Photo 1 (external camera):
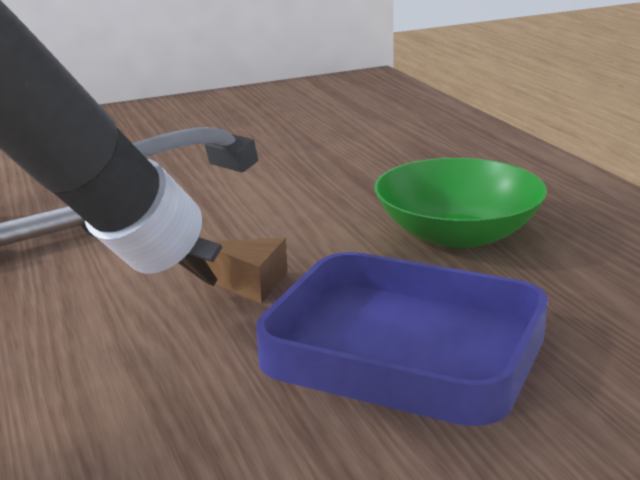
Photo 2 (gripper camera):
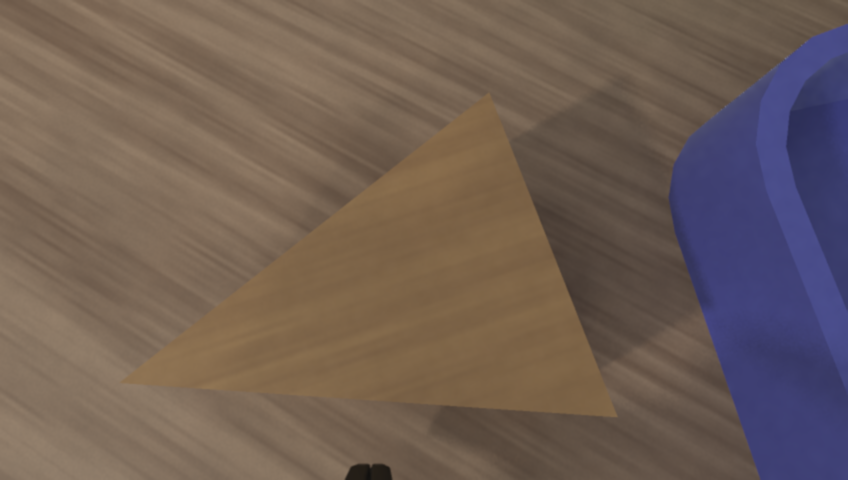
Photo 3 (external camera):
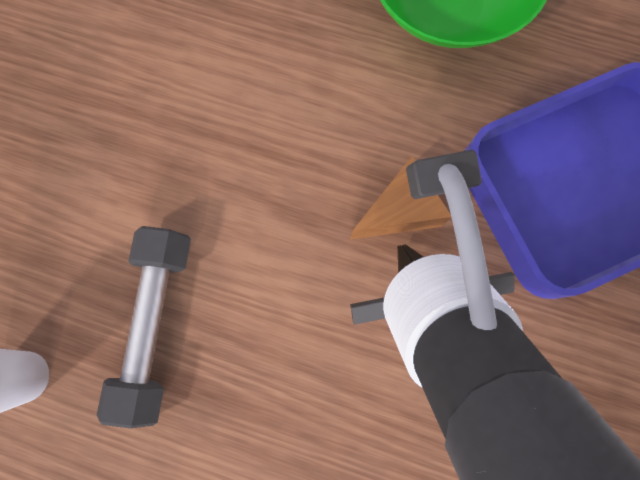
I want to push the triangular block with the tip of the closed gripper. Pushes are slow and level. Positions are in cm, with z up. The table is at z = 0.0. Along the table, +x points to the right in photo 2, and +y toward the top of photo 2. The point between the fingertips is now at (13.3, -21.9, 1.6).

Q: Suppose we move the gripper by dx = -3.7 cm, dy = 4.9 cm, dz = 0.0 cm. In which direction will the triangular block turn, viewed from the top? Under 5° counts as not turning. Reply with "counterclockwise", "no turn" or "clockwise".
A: clockwise

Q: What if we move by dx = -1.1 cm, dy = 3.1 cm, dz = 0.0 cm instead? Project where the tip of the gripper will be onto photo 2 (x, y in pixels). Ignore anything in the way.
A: (330, 331)
